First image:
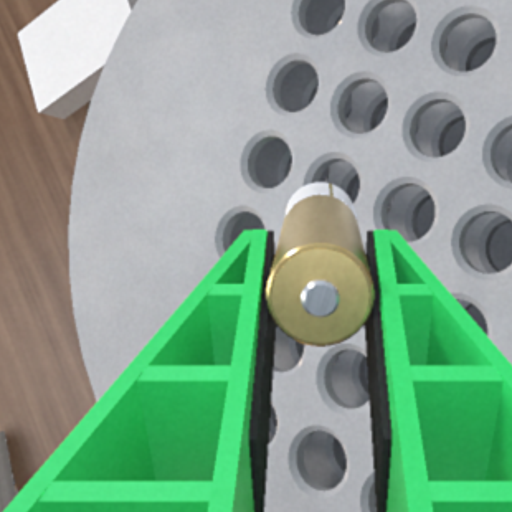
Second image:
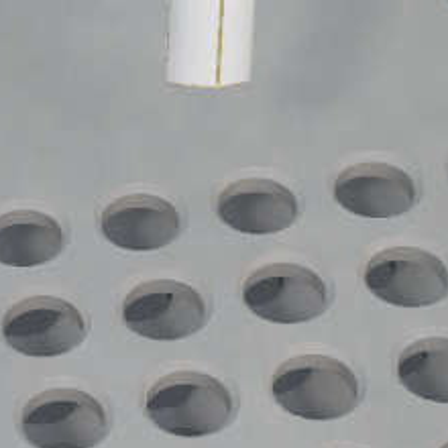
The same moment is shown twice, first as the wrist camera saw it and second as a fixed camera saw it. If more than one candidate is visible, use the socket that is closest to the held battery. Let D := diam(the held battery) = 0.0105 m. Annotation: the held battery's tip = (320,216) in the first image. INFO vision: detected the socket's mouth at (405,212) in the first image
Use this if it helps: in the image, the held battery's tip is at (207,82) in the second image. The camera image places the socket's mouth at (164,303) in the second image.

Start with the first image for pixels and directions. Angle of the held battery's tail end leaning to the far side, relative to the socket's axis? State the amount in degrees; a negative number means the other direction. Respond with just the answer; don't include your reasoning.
-33
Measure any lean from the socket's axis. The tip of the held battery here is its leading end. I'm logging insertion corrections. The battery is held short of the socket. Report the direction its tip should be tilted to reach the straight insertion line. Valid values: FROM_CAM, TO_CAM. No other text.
TO_CAM
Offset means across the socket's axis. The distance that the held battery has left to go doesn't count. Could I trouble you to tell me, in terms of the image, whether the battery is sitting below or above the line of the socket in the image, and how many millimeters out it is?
Below, 4.0 mm
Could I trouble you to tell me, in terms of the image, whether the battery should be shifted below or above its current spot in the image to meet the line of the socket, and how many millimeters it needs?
Above, 4.0 mm
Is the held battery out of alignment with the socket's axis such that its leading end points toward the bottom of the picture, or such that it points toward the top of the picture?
up
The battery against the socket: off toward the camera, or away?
toward the camera
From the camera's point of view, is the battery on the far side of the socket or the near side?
The near side
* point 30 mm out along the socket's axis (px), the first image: (330,192)
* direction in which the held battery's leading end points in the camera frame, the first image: [0.00, -0.15, 0.99]
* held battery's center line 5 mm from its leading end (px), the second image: (209,40)
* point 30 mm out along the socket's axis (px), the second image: (179,144)
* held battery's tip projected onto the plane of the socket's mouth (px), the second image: (184,281)
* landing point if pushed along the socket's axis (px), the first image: (414,235)
